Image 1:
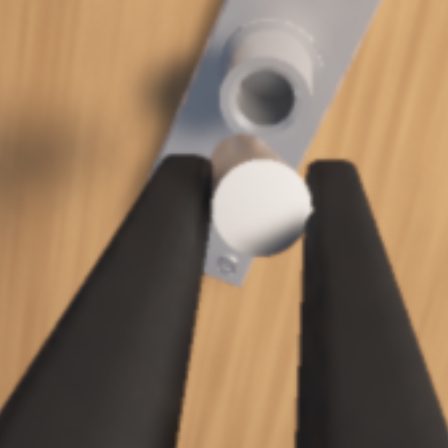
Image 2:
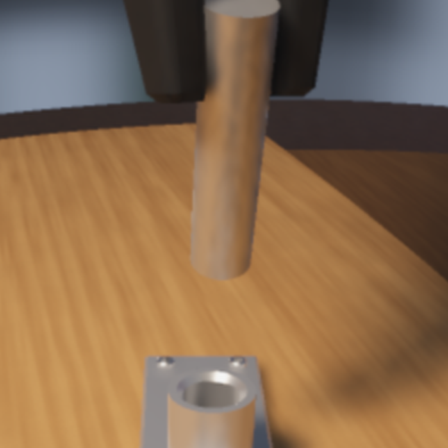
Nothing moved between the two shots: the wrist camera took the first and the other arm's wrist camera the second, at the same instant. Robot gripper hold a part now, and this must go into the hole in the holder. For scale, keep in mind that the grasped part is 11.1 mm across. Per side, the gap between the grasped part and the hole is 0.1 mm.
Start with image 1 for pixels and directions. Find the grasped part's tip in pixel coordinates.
[242, 167]
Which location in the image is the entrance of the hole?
[265, 100]
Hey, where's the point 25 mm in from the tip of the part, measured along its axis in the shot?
[250, 183]
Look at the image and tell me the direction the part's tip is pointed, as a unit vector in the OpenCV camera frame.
[-0.08, -0.08, 0.99]
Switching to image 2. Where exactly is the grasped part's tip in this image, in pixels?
[220, 259]
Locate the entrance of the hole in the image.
[211, 389]
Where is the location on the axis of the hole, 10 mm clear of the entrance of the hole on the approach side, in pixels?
[213, 344]
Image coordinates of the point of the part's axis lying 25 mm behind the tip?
[229, 149]
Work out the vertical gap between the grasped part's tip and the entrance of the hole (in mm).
26
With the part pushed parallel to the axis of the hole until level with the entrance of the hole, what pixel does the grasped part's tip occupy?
[217, 381]
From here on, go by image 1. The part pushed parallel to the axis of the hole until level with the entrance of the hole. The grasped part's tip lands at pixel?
[252, 112]
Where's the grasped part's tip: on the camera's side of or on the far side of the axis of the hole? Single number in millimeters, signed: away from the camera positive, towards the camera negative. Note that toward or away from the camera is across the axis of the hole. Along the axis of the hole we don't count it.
3
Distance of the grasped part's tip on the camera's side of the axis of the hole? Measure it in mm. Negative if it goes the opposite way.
-3
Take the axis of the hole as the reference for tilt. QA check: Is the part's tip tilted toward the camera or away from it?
The tip is tilted 19° away from the camera.
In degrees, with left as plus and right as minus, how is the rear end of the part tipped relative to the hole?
-4°
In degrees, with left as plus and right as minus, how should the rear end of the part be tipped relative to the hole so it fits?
+4°
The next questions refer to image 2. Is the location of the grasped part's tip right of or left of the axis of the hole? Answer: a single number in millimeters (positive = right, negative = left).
1
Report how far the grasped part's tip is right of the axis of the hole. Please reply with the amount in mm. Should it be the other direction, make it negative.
1
